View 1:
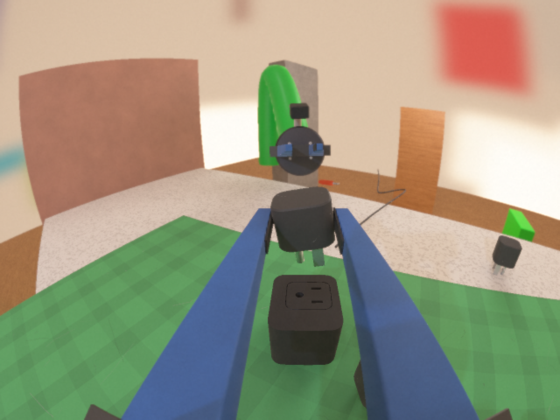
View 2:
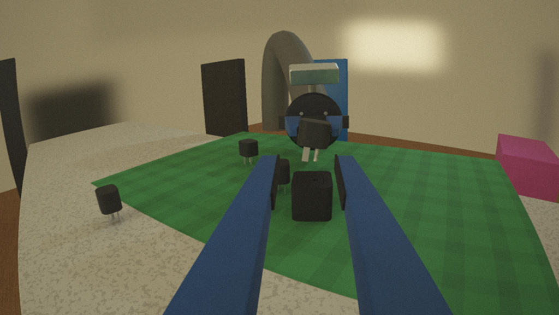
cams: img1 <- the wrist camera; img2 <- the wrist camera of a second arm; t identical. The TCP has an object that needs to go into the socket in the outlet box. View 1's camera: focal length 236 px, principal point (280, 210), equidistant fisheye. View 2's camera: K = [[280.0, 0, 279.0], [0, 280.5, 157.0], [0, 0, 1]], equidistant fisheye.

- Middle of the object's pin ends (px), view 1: (310, 260)
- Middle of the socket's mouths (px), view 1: (308, 294)
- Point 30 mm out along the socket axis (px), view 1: (310, 256)
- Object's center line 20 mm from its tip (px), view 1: (305, 232)
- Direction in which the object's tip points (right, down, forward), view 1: [0.19, 0.90, 0.40]
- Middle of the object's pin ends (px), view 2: (309, 160)
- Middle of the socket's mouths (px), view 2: (310, 180)
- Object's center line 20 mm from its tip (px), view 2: (312, 141)
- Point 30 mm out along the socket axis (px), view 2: (310, 153)
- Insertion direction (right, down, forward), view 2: [0.04, 0.96, 0.29]
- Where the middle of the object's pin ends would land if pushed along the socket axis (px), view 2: (309, 181)
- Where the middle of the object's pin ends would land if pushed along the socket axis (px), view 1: (308, 289)
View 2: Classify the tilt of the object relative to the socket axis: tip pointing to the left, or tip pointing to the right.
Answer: Left
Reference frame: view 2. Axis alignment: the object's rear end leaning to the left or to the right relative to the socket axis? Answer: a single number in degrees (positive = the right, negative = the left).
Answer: 9
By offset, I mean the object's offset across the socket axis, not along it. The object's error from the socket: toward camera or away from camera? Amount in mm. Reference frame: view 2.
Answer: Toward camera, 5.4 mm.
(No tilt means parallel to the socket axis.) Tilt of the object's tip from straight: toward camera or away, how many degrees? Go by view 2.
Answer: Toward, 2°
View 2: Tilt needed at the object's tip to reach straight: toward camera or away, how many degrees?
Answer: Away, 2°
